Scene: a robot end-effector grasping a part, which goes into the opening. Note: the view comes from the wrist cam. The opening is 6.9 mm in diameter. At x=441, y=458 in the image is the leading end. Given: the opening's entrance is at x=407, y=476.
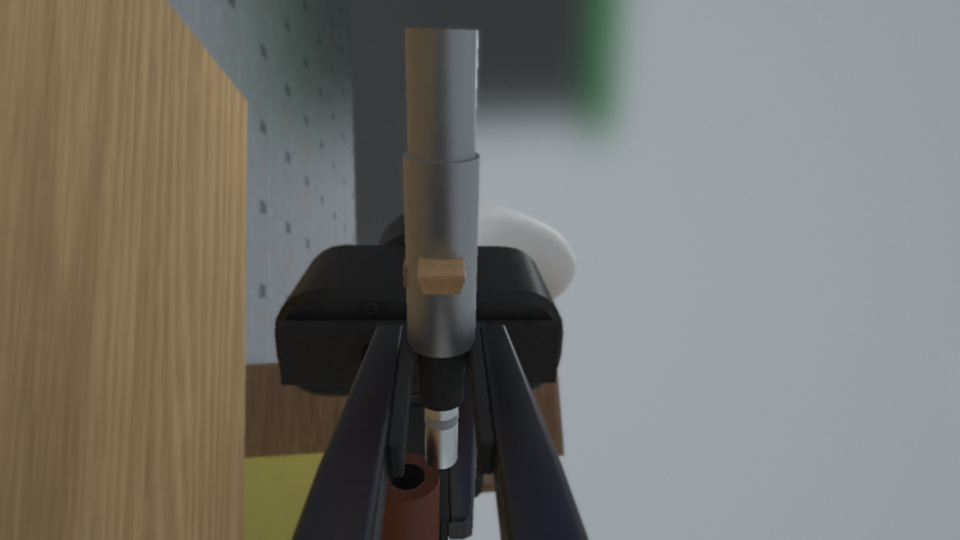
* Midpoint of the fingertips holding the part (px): x=441, y=335
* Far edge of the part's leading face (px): x=440, y=447
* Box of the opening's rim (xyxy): [389, 464, 424, 489]
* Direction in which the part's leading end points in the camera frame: [-0.03, 0.92, 0.39]
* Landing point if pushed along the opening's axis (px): x=441, y=468
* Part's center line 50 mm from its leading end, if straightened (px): x=443, y=226
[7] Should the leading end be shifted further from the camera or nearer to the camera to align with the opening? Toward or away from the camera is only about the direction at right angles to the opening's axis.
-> Nearer
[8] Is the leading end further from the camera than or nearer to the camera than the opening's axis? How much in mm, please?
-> Further, 1.9 mm
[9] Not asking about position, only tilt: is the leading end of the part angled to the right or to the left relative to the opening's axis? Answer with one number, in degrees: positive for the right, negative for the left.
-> 0
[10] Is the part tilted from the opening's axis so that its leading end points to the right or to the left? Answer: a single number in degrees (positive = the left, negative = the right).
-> 0
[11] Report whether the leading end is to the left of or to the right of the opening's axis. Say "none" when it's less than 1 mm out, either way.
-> Right
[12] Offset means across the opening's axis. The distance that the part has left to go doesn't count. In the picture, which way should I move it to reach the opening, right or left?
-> left
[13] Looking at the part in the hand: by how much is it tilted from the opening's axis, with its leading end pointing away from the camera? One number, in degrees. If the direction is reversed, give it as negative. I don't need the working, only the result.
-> -1
